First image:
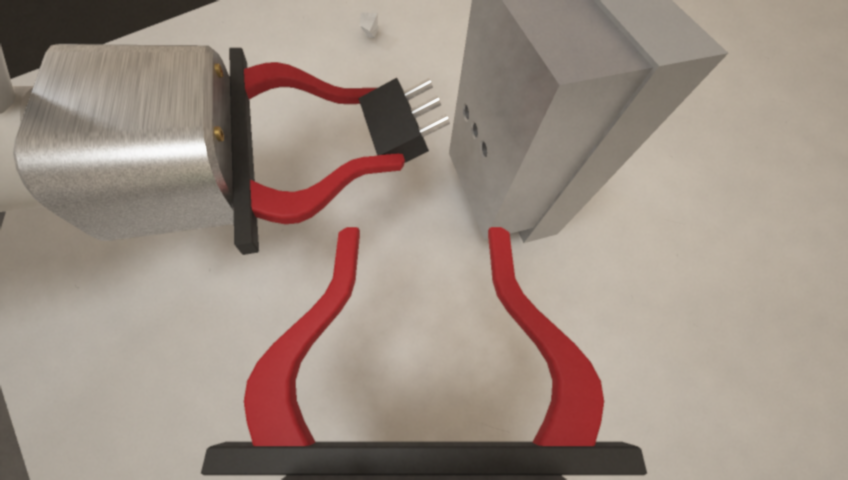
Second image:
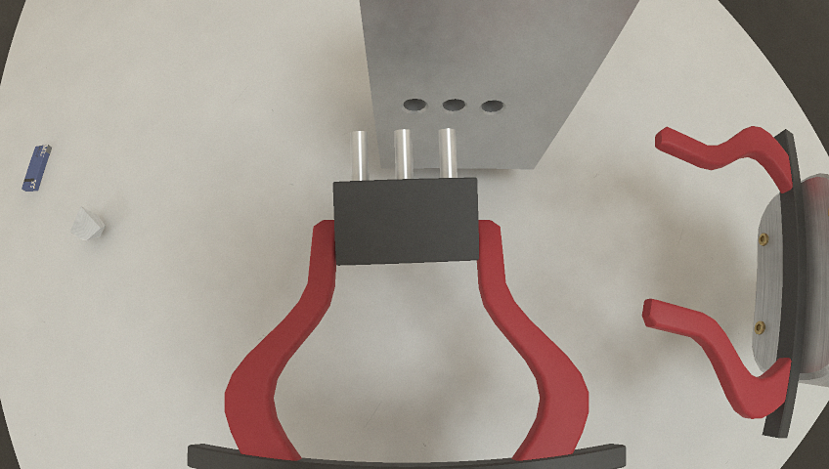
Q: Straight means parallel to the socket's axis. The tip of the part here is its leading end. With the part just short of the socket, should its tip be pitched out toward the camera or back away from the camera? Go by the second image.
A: Back away from the camera
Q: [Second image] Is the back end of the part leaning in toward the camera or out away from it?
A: away
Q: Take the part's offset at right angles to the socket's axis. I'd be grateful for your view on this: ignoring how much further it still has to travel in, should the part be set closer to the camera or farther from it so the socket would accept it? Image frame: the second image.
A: farther
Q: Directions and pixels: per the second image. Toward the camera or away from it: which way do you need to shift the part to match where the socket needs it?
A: Away
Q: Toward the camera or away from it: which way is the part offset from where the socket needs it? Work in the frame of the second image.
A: Toward
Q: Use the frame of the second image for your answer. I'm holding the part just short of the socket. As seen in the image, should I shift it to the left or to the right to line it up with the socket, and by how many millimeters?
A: To the right, 15.0 mm
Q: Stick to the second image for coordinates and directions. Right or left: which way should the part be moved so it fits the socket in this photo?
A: right
